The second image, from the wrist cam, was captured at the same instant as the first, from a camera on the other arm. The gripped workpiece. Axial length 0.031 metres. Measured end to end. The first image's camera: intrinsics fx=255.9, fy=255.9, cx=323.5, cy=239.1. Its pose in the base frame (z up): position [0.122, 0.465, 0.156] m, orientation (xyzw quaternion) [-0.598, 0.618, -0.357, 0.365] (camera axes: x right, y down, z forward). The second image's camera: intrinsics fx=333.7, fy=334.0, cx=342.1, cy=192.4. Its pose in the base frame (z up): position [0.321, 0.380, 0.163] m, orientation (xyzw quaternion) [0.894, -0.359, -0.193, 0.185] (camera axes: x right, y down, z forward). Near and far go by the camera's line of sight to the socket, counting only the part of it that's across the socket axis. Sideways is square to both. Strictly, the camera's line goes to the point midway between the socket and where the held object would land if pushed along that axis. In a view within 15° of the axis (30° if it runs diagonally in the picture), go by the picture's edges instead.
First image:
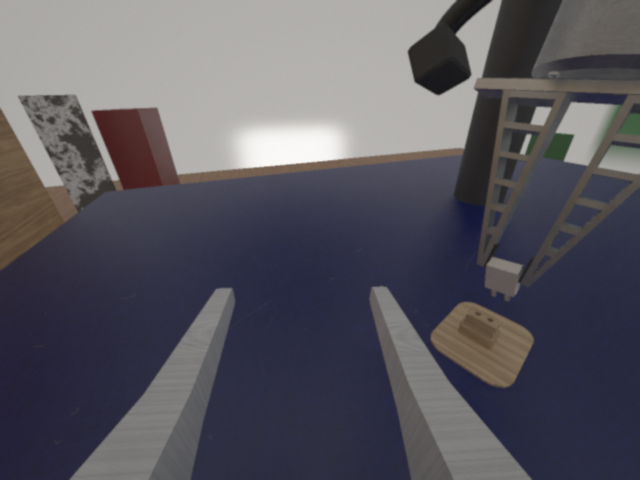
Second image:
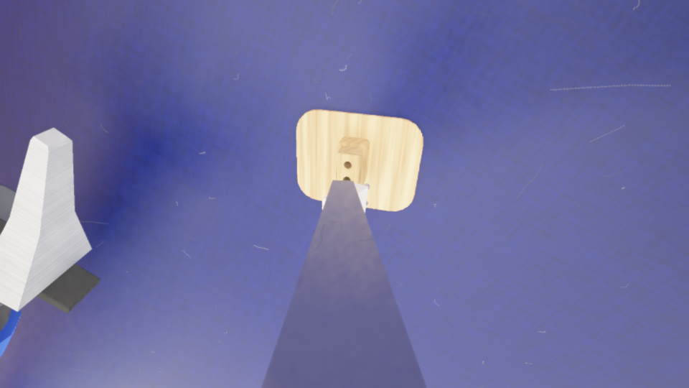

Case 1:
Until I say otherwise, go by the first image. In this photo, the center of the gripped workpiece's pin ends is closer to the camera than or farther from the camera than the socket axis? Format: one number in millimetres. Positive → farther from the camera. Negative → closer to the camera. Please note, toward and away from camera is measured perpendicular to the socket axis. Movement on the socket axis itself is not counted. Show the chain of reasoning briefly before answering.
The first image: tip at (500, 297), socket at (483, 316)
The second image: tip at (365, 194), socket at (347, 173)
Let g be the gap along the axis, d the offset away from the first image's camera, and s the offset to the right in the first image
s ≈ 4.7 mm
In the first image it looks 16.7 mm out along the axis: 0.78 g + 0.62 d - 0.01 s = 16.7
In the second image it looks 11.8 mm across the axis (right is positive): 0.88 d + 0.47 s = 11.8
Solving: g = 12.8 mm, d = 10.9 mm
=> 10.9
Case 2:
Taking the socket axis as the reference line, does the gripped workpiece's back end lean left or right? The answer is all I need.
left
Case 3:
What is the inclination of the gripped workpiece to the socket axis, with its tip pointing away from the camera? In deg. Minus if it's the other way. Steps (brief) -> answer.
If it were straight, the gripped workpiece would be seen about 56° from end-on
It's seen about 41° from end-on
Its back end leans 56 - 41 = 15° closer to the camera, so its tip points farther from the camera
=> 15
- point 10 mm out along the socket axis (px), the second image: (342, 182)
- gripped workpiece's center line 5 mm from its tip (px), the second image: (361, 198)
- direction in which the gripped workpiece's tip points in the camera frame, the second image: [0.47, -0.32, 0.82]
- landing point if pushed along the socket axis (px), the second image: (370, 182)
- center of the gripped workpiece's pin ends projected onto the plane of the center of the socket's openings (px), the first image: (494, 310)
